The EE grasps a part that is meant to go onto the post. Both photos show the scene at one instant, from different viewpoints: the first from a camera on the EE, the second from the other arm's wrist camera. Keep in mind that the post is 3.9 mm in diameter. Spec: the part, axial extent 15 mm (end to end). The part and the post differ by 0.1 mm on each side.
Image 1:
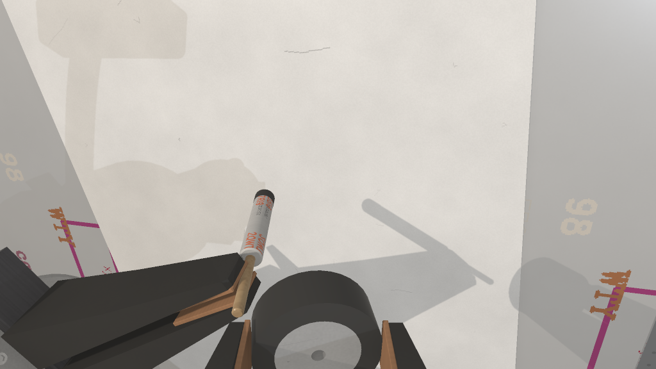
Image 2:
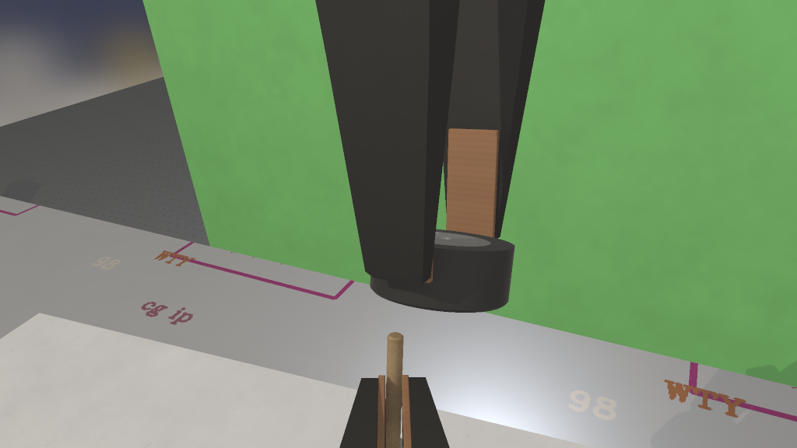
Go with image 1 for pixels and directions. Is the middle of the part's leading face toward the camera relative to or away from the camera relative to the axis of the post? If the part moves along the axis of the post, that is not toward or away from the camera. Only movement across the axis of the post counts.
Toward
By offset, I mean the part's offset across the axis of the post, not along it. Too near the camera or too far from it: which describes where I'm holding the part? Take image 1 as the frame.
Too near the camera.
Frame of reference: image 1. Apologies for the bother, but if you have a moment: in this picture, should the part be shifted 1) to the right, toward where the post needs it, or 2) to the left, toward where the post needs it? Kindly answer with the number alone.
2
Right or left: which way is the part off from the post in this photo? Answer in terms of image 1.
It's off to the right.
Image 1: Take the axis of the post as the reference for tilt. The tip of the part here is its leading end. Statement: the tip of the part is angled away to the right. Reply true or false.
false
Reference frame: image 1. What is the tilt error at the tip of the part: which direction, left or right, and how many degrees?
Left, 8°
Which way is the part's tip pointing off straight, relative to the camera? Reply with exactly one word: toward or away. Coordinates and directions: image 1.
away
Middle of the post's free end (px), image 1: [237, 313]
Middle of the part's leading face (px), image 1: [311, 318]
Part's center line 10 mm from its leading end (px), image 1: [316, 341]
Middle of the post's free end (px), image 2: [395, 334]
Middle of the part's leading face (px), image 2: [438, 293]
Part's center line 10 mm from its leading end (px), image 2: [442, 257]
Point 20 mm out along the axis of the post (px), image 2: [397, 254]
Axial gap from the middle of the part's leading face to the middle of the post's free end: 2.7 mm
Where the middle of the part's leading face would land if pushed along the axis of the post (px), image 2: [438, 302]
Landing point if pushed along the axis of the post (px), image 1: [311, 312]
